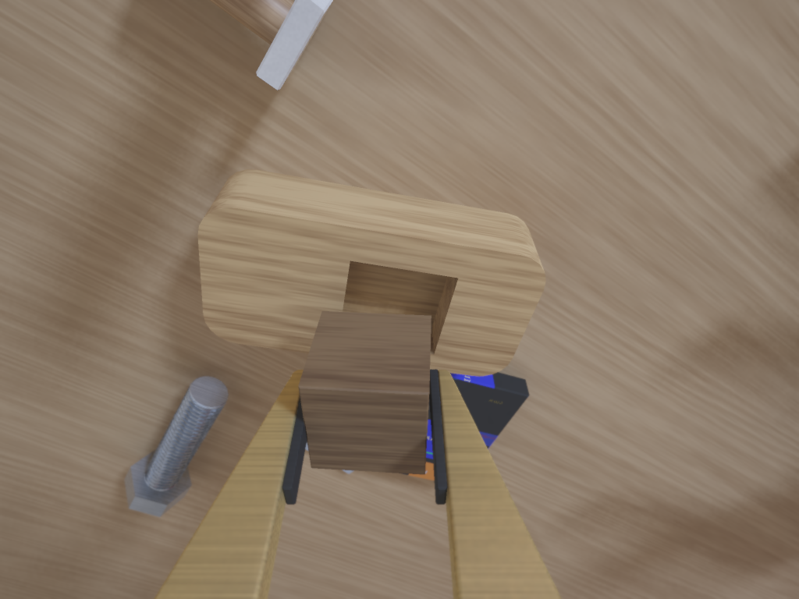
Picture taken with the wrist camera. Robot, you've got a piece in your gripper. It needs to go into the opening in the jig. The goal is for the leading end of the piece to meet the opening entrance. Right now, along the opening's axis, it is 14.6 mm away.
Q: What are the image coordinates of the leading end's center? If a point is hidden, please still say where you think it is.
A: [377, 353]
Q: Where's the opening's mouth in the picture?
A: [395, 311]
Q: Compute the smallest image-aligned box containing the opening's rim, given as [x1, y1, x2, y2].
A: [337, 260, 458, 354]
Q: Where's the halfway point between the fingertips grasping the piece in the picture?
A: [372, 376]
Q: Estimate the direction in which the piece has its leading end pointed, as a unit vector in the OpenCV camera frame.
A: [0.07, -0.58, 0.81]
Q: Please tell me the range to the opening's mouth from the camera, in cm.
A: 16.1 cm
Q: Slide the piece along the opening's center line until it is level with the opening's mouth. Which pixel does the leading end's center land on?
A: [379, 321]
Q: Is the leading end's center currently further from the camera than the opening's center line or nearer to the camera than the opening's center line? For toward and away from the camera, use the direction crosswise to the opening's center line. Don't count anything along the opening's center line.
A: further
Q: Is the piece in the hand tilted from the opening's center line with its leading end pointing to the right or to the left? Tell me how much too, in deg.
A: 3.4° right
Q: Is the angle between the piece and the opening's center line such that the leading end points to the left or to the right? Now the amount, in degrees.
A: 3.4° right
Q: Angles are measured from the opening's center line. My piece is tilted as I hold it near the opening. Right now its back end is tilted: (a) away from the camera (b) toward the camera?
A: b
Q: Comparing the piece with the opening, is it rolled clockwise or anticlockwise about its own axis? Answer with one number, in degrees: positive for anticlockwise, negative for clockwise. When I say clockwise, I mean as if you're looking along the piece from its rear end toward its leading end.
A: 10.6
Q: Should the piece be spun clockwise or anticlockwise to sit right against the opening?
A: clockwise
